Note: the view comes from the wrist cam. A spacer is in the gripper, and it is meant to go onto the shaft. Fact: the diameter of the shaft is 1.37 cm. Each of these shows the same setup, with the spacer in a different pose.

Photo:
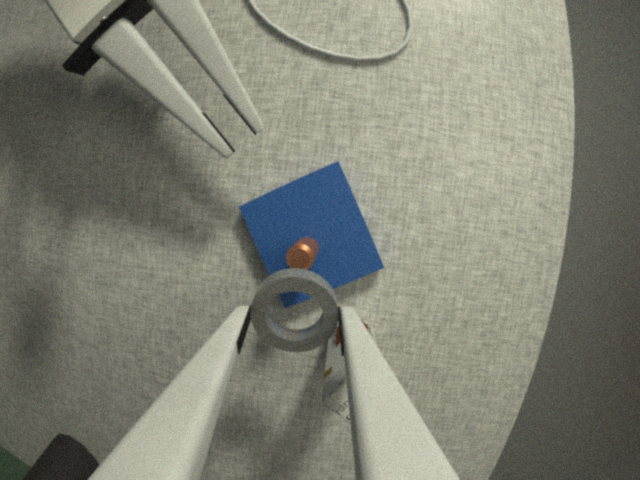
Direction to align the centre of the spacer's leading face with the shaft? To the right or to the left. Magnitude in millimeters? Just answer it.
0.4 mm left
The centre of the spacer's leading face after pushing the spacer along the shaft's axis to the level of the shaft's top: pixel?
[300, 295]

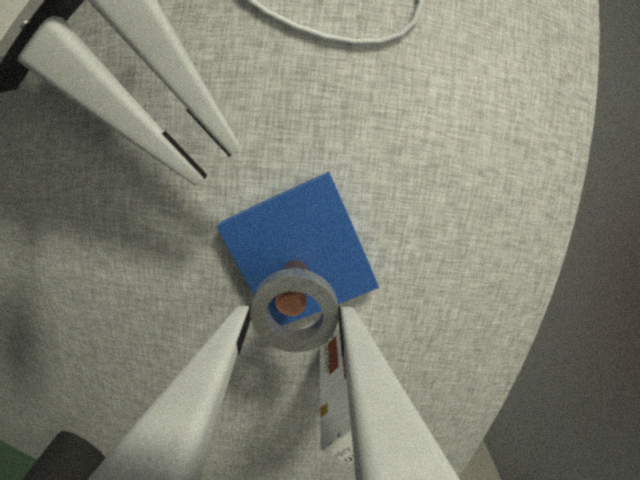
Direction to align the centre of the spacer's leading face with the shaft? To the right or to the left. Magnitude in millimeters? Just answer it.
2.2 mm left
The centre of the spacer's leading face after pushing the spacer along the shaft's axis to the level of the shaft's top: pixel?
[295, 306]

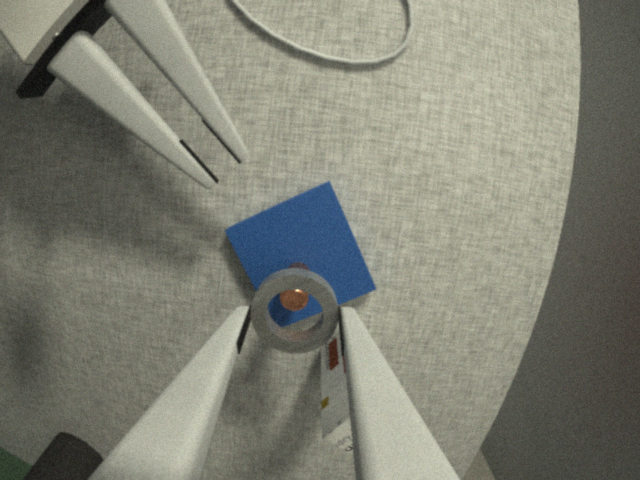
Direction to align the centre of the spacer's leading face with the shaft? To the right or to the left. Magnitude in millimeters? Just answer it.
1.2 mm left
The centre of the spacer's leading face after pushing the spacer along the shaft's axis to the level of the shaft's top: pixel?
[297, 296]
